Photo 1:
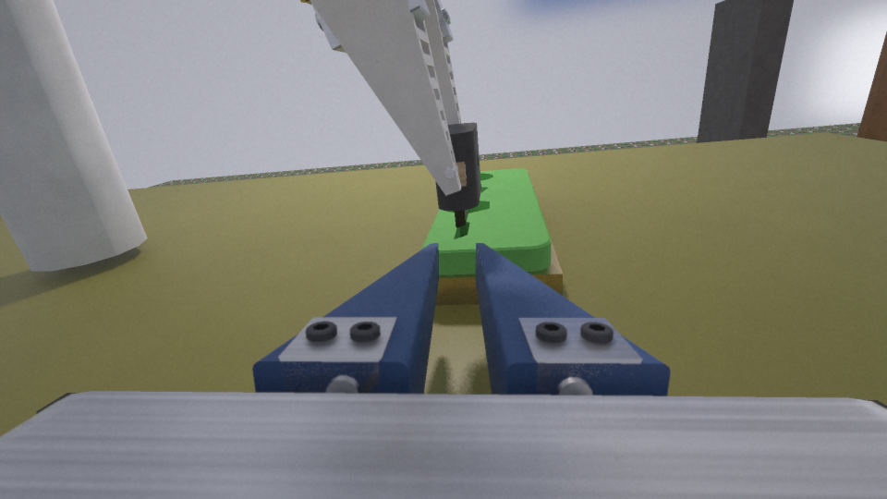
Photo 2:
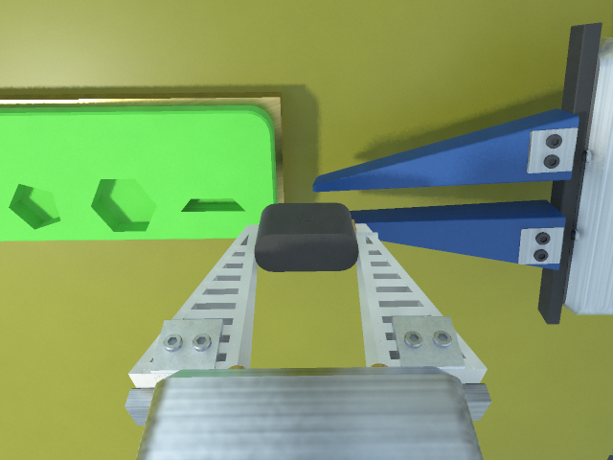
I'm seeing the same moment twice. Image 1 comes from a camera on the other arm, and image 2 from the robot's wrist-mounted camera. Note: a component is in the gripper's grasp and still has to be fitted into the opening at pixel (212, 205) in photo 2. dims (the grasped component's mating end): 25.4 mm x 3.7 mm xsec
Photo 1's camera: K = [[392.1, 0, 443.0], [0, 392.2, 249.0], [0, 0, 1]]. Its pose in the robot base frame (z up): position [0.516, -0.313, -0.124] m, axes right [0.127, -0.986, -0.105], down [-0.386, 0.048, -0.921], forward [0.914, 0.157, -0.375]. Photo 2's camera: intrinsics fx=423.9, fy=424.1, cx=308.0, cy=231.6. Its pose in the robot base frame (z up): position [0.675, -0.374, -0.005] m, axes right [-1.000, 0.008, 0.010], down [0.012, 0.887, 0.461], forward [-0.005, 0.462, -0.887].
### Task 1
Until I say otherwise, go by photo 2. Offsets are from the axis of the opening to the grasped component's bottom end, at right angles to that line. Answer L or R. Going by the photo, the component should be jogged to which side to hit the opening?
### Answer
L
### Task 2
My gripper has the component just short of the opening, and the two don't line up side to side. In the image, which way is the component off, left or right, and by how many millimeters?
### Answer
Right, 42.4 mm
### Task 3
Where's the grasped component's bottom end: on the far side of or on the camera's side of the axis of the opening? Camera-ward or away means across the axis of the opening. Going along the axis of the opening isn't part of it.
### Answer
camera's side
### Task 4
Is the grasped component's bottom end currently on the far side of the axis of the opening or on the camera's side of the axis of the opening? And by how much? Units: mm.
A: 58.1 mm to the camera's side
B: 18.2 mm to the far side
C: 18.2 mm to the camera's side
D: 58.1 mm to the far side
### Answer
C
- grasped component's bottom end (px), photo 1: (463, 218)
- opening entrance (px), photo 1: (462, 228)
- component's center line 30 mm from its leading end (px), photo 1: (456, 146)
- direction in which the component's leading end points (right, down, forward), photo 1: [0.11, 0.92, 0.38]
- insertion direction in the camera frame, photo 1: [0.10, 0.92, 0.37]
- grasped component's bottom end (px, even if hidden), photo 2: (305, 211)
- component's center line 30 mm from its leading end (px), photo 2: (306, 244)
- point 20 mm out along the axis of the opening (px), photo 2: (203, 223)
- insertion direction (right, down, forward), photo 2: [-0.01, -0.46, 0.89]
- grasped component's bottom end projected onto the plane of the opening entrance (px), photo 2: (305, 193)
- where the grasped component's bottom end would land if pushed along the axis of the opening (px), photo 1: (467, 262)
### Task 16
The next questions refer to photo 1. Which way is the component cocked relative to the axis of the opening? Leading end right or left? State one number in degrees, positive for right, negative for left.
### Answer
0.0
